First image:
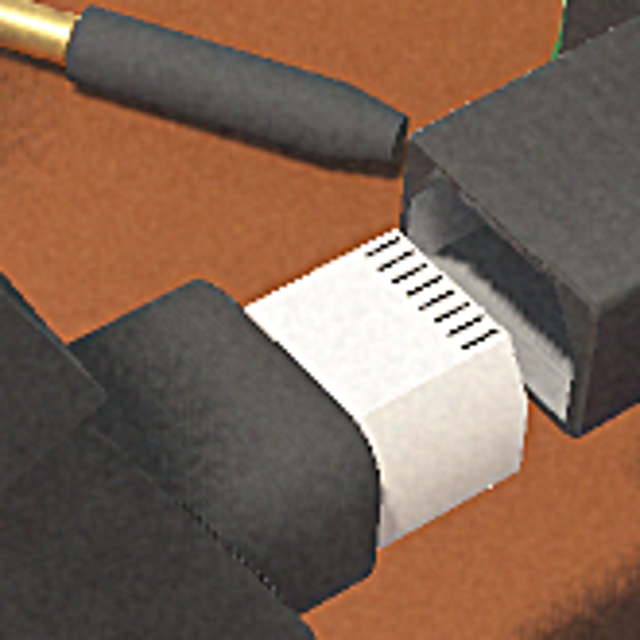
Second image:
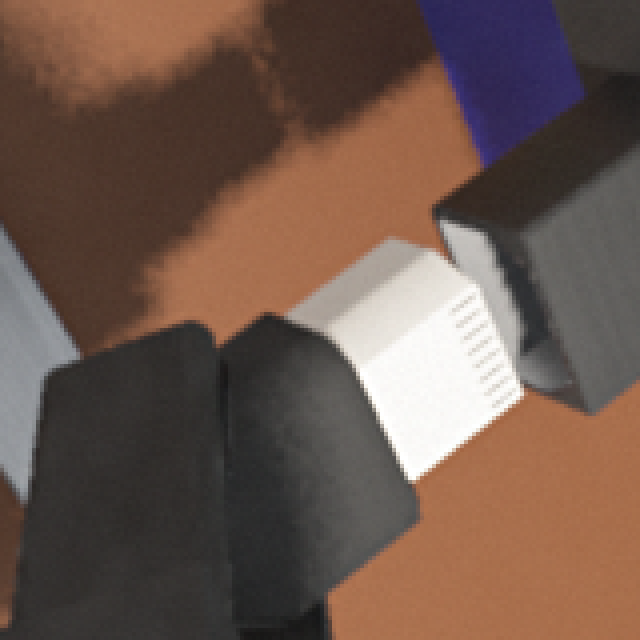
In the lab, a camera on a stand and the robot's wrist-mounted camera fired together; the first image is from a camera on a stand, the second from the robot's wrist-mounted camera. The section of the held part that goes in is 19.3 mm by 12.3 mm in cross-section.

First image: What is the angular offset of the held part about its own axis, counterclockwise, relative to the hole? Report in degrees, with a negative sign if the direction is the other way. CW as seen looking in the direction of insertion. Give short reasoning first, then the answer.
Across its tip, its midline runs from (369, 263) to (529, 413)
Matched to the hole, that would run from (369, 261) to (529, 415)
So it's rolled about 1° counterclockwise
So: 1

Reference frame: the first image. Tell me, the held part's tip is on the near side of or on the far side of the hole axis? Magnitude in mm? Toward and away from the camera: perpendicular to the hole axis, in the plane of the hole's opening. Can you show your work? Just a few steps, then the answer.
The first image: tip at (448, 337), hole at (490, 288)
The second image: tip at (462, 325), hole at (509, 312)
Let g be the gap along the axis, d the offset away from the first image's camera, and s the offset downward in the first image
s ≈ 1.7 mm
In the first image it looks 4.6 mm out along the axis: 0.88 g + 0.48 d = 4.6
In the second image it looks -1.8 mm across the axis (down is positive): -0.93 d + 0.38 s = -1.8
Solving: g = 3.8 mm, d = 2.6 mm
So: 2.6 mm to the far side

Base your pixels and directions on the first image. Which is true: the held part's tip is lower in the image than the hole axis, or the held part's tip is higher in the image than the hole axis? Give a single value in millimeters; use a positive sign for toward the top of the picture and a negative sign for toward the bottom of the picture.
-1.7
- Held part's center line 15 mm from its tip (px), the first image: (292, 421)
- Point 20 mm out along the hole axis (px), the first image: (281, 403)
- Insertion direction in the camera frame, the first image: [0.78, -0.45, 0.44]
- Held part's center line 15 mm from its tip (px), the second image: (349, 410)
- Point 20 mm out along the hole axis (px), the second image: (356, 426)
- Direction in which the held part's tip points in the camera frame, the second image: [0.79, -0.57, 0.24]
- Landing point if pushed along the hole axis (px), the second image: (490, 304)
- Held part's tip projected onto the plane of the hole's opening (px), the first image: (486, 316)

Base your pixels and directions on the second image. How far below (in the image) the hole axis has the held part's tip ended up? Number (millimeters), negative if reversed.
-1.8

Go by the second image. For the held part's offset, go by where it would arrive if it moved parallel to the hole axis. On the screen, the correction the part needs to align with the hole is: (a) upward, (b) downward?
(b) downward
